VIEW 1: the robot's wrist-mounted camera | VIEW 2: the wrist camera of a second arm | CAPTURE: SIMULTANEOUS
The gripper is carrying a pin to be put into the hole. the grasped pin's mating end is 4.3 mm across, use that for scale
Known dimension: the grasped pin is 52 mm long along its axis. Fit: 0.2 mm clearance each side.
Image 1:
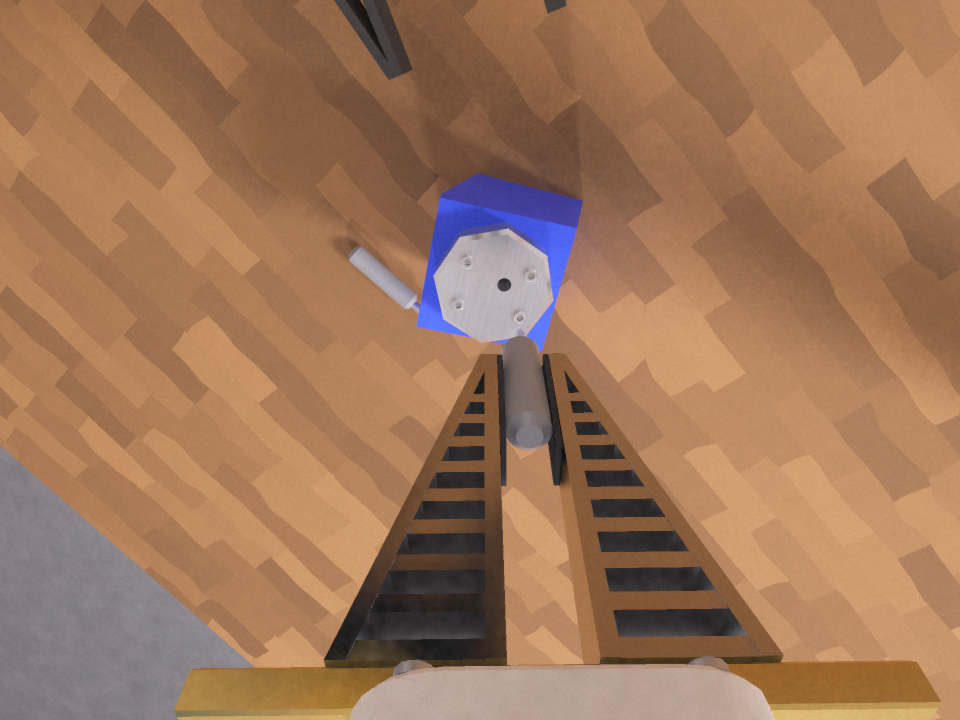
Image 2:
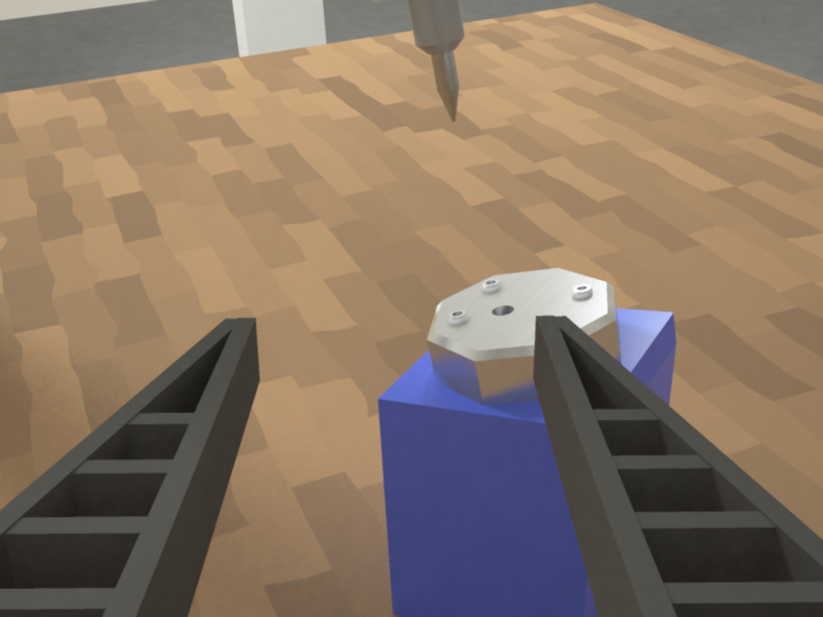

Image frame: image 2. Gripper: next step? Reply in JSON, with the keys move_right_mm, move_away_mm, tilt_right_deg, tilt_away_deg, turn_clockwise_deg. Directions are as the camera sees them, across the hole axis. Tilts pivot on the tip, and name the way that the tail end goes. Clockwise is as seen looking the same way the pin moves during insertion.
{"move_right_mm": 3.0, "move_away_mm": 1.0, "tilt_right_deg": -1, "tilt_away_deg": -2, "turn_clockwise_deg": 0}
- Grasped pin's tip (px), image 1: (517, 327)
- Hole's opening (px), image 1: (504, 284)
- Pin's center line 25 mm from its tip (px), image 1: (522, 371)
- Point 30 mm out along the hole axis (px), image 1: (506, 317)
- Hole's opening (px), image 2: (502, 310)
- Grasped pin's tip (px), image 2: (453, 121)
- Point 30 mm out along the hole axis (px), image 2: (479, 176)
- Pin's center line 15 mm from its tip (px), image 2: (440, 42)
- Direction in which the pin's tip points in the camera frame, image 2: [0.18, 0.91, 0.37]
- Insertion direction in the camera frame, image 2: [0.20, 0.89, 0.41]
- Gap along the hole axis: 42.0 mm
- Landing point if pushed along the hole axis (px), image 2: (489, 314)
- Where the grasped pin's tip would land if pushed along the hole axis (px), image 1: (511, 279)
